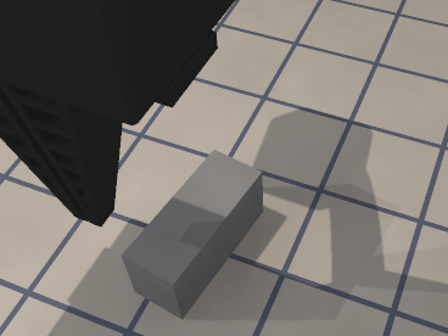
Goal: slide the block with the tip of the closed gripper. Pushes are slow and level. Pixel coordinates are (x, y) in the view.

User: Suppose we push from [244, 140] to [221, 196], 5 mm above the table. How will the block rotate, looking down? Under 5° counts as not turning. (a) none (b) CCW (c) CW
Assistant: a
